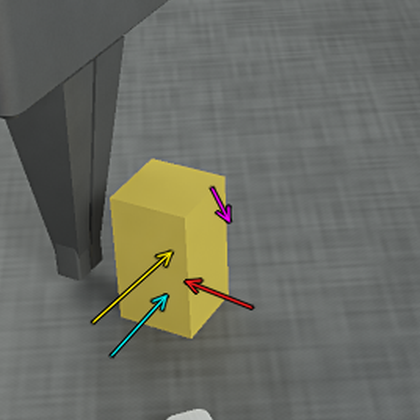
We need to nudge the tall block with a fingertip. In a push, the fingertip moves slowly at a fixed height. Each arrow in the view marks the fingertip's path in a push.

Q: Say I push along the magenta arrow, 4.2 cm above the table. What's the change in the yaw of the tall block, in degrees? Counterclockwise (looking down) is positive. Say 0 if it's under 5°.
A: -31
